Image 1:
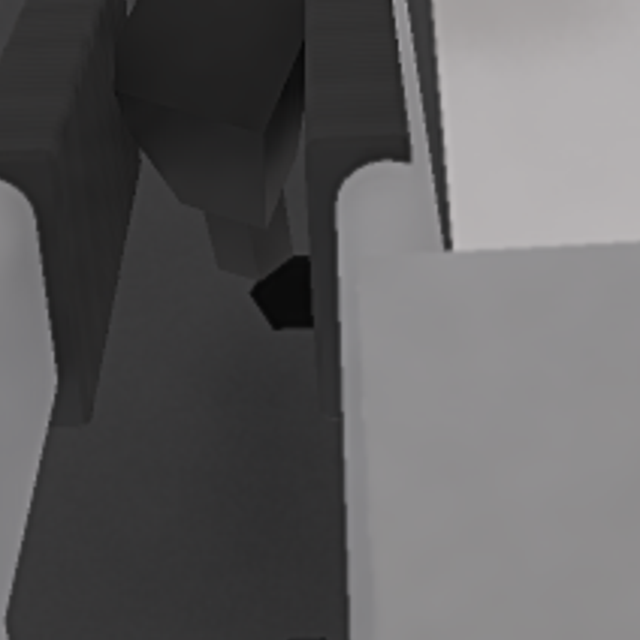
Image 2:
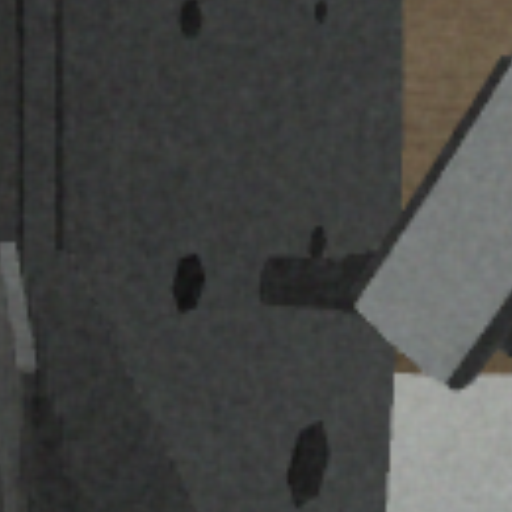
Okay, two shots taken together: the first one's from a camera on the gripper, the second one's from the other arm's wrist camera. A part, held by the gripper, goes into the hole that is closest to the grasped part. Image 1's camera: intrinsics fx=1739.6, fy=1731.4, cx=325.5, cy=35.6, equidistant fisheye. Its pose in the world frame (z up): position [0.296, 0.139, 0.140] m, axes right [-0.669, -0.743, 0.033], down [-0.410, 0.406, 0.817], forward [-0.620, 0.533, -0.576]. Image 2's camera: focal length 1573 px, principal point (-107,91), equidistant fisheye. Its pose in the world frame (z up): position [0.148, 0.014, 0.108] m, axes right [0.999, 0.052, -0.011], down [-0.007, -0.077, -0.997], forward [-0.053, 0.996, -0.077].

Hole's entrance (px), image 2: (188,283)
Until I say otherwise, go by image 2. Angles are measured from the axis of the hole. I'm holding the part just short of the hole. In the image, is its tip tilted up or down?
Down
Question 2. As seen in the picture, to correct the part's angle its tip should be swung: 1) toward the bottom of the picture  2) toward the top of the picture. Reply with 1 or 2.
2
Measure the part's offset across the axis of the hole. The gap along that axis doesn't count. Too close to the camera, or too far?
Too far.
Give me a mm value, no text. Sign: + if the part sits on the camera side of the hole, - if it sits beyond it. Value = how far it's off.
-3.3
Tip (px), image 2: (270,282)
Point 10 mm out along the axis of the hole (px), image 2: (245,290)
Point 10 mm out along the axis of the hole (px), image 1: (291,245)
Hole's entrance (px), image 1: (296,291)
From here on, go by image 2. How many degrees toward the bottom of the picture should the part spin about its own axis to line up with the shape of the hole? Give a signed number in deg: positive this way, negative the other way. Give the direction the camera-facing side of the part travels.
22
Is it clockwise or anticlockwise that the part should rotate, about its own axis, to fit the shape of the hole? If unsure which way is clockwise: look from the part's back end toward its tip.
Anticlockwise
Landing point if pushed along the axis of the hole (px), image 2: (201,273)
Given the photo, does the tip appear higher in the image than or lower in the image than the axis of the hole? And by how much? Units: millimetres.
Higher, 1.7 mm
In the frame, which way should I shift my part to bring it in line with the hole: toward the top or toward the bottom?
bottom
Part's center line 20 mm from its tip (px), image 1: (231,143)
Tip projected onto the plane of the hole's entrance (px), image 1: (261,301)
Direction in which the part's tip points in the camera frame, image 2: [-0.74, 0.00, 0.67]
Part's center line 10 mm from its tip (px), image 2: (331,286)
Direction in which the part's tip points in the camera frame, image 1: [0.05, 0.53, 0.84]
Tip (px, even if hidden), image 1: (252,244)
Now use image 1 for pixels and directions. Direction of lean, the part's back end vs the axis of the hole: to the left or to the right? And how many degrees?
Left, 1 deg
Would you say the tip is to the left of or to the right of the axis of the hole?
Left
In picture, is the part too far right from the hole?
No
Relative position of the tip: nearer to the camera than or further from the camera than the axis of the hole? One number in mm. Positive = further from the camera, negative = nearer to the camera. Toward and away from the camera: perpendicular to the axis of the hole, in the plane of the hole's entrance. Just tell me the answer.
-0.5
